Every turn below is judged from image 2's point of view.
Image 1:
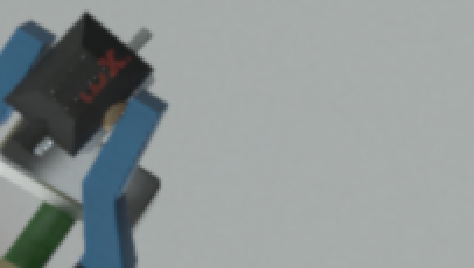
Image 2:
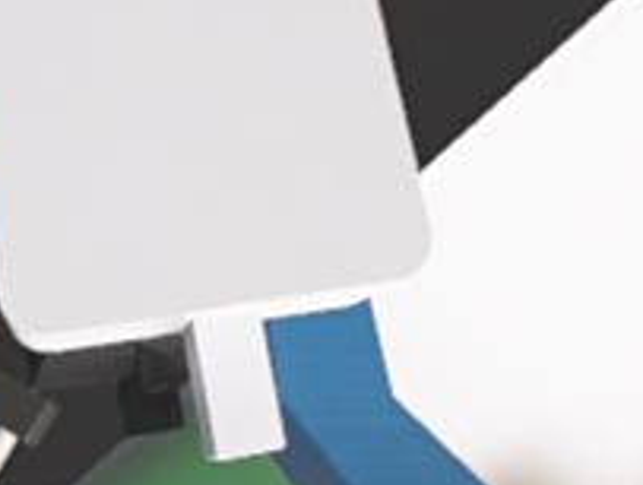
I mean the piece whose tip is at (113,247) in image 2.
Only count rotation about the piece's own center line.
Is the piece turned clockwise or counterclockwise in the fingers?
counterclockwise
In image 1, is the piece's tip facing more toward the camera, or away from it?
toward
